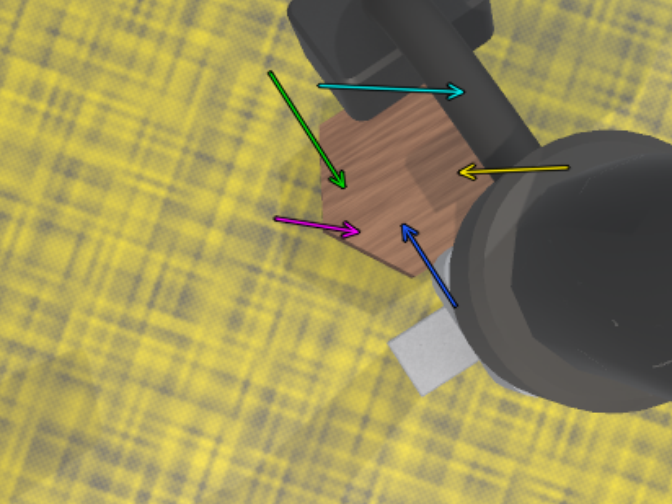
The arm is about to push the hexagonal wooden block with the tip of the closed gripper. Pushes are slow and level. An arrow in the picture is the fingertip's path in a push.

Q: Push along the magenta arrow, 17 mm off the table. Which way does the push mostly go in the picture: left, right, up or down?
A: right

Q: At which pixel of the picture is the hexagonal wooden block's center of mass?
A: [408, 176]

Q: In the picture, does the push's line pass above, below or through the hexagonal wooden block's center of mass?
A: Below it

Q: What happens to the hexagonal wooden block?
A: It slides, and turns counterclockwise by about 20° (seen from above).
